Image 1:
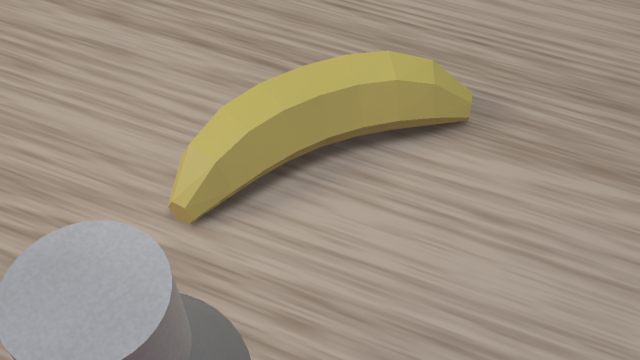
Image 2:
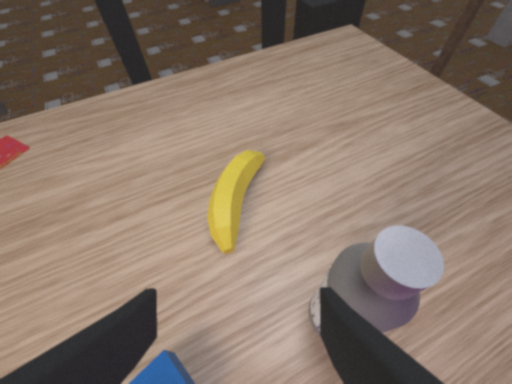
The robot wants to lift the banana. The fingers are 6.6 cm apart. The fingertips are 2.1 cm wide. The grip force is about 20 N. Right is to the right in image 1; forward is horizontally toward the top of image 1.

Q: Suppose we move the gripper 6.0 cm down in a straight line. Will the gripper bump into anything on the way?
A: No
